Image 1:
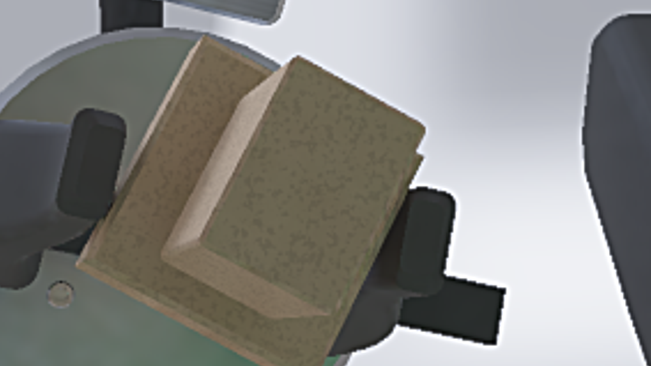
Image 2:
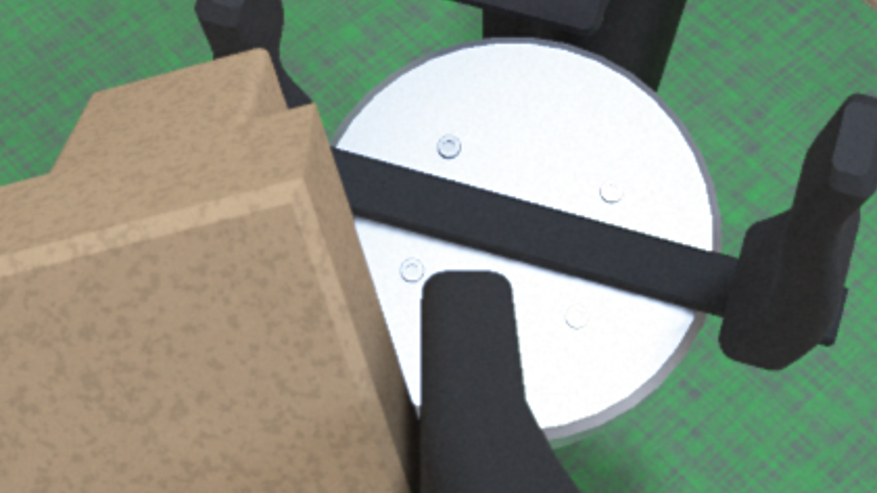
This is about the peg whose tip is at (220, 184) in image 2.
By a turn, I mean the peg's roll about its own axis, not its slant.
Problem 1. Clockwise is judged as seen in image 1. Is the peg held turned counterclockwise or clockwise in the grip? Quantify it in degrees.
16° clockwise
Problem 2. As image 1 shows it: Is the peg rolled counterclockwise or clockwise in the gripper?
clockwise
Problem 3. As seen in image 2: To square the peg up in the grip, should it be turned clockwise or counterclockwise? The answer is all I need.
clockwise
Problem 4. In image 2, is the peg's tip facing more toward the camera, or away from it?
away
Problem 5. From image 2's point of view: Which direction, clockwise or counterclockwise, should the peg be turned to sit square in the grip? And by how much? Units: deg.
16° clockwise
